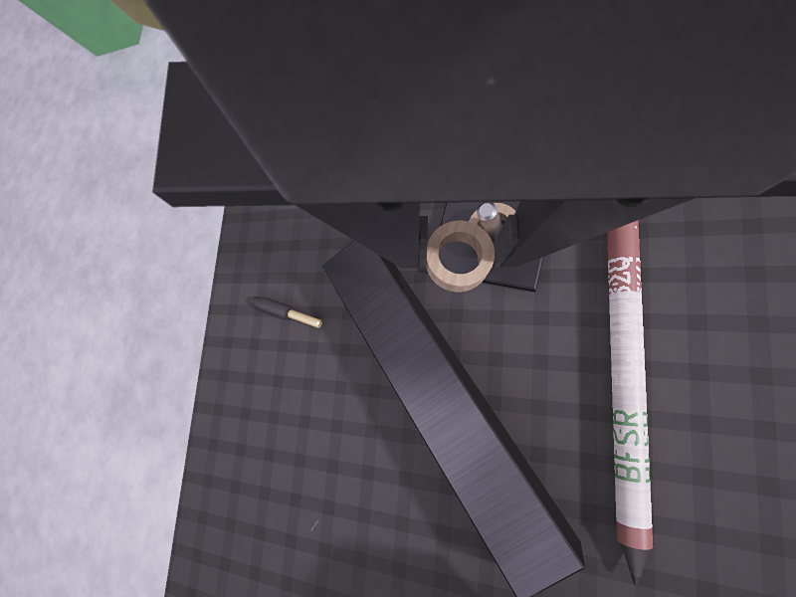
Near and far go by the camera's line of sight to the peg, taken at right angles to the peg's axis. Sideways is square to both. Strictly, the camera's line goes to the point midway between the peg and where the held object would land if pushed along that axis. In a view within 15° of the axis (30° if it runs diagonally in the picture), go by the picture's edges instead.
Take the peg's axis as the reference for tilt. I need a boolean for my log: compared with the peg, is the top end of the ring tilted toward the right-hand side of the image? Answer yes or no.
yes

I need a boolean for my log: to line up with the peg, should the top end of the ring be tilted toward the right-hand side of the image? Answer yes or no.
no

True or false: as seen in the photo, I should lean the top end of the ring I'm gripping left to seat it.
True

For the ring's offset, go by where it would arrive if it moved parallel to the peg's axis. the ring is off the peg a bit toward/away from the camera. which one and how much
toward, 14.3 mm

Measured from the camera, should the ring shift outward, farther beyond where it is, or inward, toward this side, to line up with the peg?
Outward

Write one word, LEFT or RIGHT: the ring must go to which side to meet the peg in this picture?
RIGHT

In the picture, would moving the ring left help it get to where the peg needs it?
No
